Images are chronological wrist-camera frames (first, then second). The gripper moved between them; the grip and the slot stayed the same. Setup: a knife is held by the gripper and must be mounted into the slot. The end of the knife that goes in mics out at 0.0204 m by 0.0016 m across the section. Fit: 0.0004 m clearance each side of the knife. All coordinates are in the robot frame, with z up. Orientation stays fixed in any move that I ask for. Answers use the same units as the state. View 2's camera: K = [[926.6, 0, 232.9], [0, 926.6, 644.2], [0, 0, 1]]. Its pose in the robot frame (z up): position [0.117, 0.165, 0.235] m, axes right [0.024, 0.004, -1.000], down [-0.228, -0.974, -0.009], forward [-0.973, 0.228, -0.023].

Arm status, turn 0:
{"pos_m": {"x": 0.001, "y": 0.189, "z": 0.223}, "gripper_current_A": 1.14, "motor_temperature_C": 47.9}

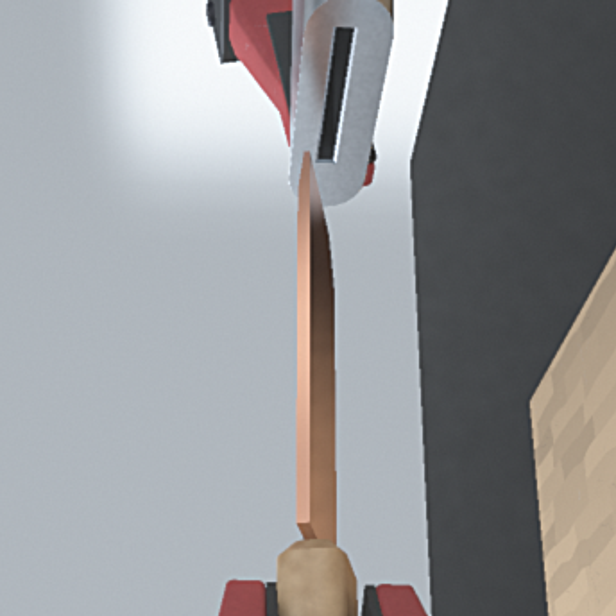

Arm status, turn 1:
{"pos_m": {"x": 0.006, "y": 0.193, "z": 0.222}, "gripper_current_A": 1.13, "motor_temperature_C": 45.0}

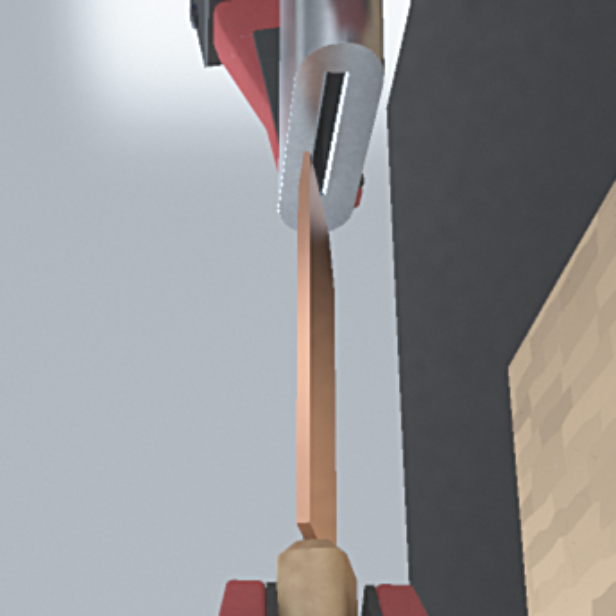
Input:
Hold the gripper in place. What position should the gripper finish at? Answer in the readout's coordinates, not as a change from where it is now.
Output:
{"x": 0.006, "y": 0.193, "z": 0.222}

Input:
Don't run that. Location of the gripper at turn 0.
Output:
{"x": 0.001, "y": 0.189, "z": 0.223}

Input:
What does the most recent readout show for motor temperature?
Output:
45.0 C
